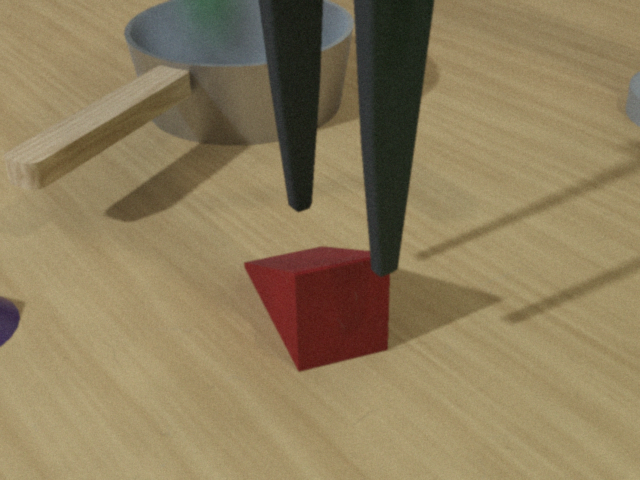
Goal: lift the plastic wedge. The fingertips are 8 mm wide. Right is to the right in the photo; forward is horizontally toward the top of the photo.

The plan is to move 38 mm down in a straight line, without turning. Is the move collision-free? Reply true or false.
false
